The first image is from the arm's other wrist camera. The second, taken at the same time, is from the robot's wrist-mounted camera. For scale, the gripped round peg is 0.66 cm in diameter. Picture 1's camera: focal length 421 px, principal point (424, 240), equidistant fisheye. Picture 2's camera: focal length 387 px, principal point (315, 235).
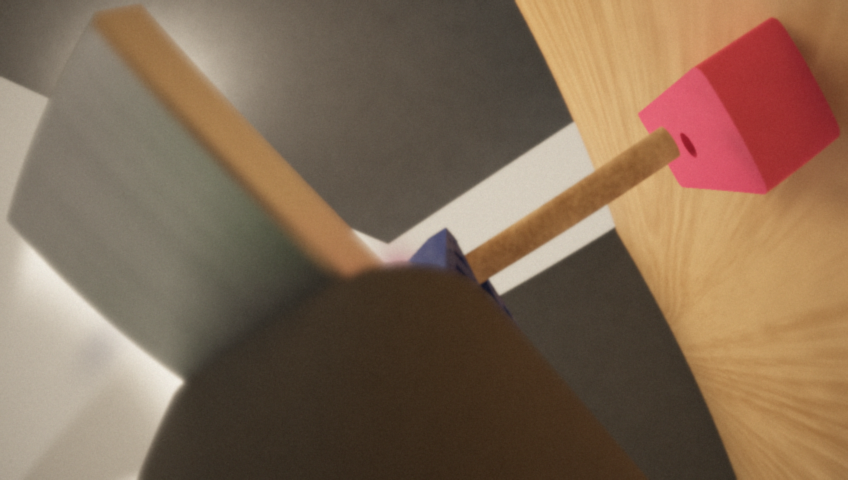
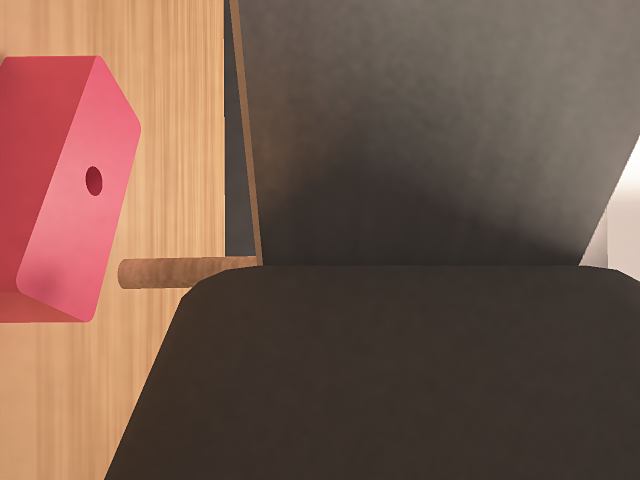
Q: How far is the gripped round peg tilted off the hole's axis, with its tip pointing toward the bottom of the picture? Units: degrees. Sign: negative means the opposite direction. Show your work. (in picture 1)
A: Tip at (670, 141)
30 mm back along its center line: (540, 226)
If it were straight, that would be at (539, 225)
The difference has a component of 2.1 px toward the bottom of the picture
At about 5.29 px/mm, that's 2.1 / 5.29 = 0.4 mm
Its back end leans asin(0.4 / 30) = 1° that way, so its tip points toward the top of the picture
So: -1
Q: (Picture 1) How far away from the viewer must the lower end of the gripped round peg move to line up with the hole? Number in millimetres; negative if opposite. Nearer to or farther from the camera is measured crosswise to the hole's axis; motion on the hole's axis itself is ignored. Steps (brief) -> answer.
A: Picture 1: tip at (670, 141), hole at (688, 145)
Picture 2: tip at (125, 273), hole at (94, 181)
Let g be the gap along the axis, d the offset away from picture 1's camera, and s the offset downward in picture 1
s ≈ -2.7 mm
In picture 1 it looks 2.7 mm out along the axis: 0.95 g + 0.3 d = 2.7
In picture 2 it looks 20.1 mm across the axis (down is positive): -0.87 d - 0.5 s = 20.1
Solving: g = 9.6 mm, d = -21.6 mm
So: +21.6
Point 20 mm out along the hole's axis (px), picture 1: (622, 188)
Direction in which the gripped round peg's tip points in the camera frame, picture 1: [0.78, -0.52, -0.34]
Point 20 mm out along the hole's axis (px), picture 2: (180, 180)
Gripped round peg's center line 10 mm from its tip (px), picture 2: (170, 272)
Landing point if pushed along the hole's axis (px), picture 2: (80, 274)
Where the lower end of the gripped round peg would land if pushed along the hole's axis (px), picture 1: (708, 116)
